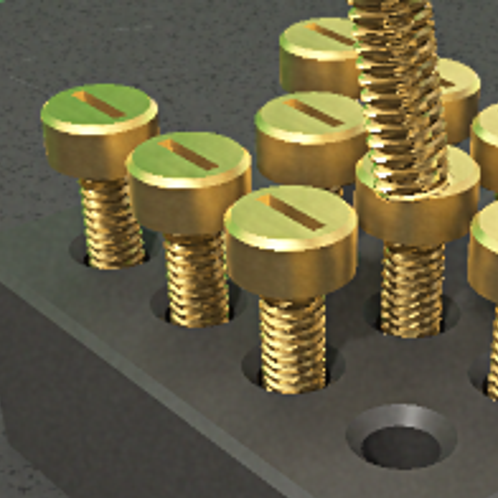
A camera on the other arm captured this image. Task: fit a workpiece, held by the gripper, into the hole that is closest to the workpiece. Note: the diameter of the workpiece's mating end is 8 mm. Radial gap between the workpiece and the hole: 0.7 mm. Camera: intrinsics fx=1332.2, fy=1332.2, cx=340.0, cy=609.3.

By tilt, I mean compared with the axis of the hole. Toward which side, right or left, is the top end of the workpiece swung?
left
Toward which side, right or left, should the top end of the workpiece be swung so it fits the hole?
right
